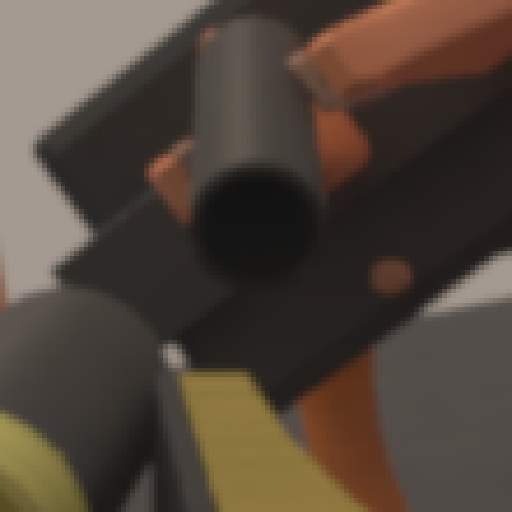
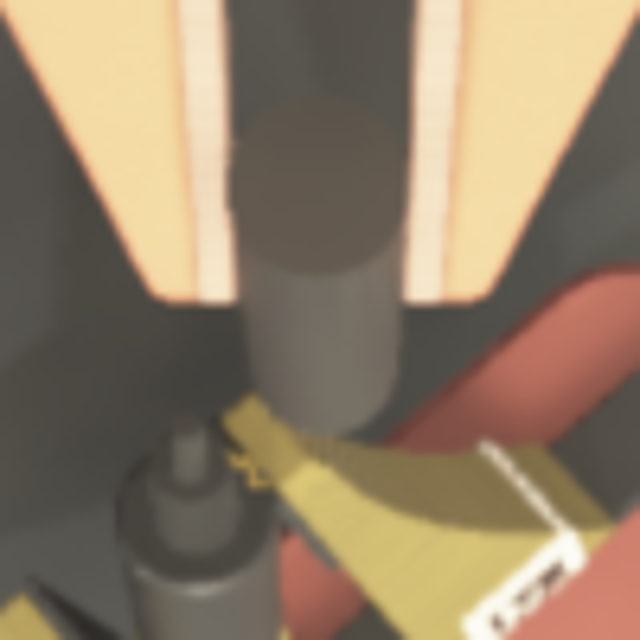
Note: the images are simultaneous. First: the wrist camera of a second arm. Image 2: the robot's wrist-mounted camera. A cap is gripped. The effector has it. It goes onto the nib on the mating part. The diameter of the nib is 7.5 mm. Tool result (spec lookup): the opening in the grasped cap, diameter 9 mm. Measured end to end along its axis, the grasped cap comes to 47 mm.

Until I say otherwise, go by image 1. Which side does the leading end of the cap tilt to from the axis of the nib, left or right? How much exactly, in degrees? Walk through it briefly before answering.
Leading end at (257, 228)
30 mm back along its center line: (254, 120)
If it were straight, that would be at (296, 165)
The difference has a component of 41.4 px left
At about 11.02 px/mm, that's 41.4 / 11.02 = 3.8 mm
Its tail end leans asin(3.8 / 30) = 7° that way, so its leading end points right
=> 7 degrees right
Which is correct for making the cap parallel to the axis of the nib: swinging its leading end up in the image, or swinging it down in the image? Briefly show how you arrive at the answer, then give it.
Leading end at (257, 228)
30 mm back along its center line: (254, 120)
If it were straight, that would be at (296, 165)
The difference has a component of 45.0 px up in the image
At about 10.88 px/mm, that's 45.0 / 10.88 = 4.1 mm
Its tail end leans asin(4.1 / 30) = 8° that way, so its leading end points down in the image
=> up
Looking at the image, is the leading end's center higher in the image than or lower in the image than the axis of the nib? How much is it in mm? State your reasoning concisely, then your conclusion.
Leading end at (257, 228), nib at (120, 322)
Gap along the axis ≈ 9.2 mm
Pushed straight on, it lands at (243, 251)
Its miss has a component of 77.0 px up in the image
Scale that way ≈ 12.96 px/mm
Offset = 77.0 / 12.96 = 5.9 mm
=> 5.9 mm higher
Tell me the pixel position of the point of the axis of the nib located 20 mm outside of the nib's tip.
(161, 268)
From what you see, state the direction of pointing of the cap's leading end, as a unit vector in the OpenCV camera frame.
[-0.10, 0.27, -0.96]
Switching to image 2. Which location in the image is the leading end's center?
(323, 365)
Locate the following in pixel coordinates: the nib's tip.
(185, 426)
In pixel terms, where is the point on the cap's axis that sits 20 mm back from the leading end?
(321, 299)
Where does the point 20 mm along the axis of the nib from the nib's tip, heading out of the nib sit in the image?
(172, 321)
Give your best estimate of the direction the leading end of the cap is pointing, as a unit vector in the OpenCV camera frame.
[0.01, 0.24, 0.97]
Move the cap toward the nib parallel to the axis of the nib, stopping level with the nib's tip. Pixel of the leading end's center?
(323, 411)
